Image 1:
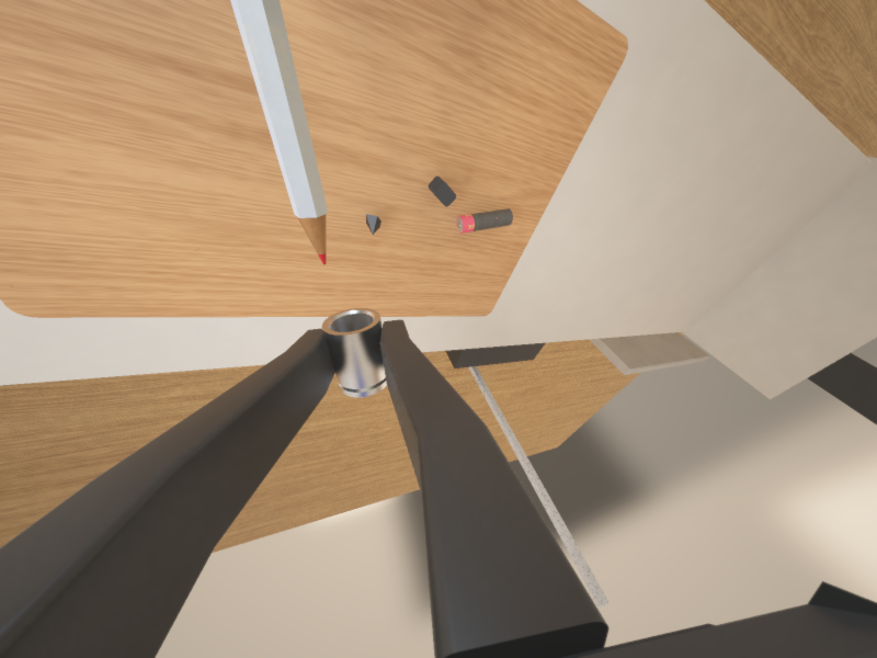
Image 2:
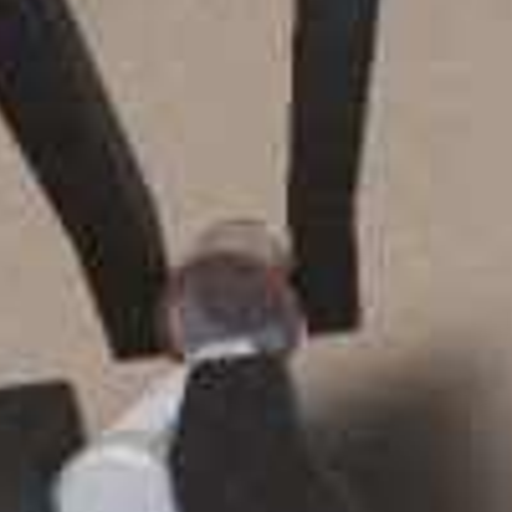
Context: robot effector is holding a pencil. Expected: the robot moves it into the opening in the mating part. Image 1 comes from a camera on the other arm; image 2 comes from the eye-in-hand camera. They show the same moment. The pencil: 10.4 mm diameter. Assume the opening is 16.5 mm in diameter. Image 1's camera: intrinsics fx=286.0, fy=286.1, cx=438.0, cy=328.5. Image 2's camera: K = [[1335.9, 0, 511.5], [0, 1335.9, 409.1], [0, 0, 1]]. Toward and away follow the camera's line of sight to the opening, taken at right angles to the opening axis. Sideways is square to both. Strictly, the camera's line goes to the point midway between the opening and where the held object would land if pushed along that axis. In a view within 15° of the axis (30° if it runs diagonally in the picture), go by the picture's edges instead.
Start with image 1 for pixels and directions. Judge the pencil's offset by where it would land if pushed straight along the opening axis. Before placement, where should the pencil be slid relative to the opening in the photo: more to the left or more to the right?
It should be slid more to the right.

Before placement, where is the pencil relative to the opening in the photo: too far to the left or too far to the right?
It's too far to the left.

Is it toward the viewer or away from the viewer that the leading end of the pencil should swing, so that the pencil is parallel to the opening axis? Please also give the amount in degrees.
Toward, 7.6°

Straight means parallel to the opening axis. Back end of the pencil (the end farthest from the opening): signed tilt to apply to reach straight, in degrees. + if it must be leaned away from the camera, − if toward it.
7.6°

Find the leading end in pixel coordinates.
(324, 264)

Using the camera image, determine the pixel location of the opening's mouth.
(351, 320)

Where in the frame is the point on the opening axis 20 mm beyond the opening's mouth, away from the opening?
(340, 271)

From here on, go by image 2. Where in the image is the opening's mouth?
(229, 320)

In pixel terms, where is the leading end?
(248, 356)

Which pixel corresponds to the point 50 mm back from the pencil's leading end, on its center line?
(188, 424)

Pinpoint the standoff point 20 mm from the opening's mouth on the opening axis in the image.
(217, 353)

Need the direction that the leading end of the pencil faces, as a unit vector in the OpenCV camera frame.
[-0.07, -0.18, 0.98]

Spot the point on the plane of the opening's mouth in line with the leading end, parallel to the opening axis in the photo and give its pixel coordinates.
(259, 318)

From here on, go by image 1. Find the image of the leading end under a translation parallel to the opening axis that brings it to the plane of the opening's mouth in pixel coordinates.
(339, 321)

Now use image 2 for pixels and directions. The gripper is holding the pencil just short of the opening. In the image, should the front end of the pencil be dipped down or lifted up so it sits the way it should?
up
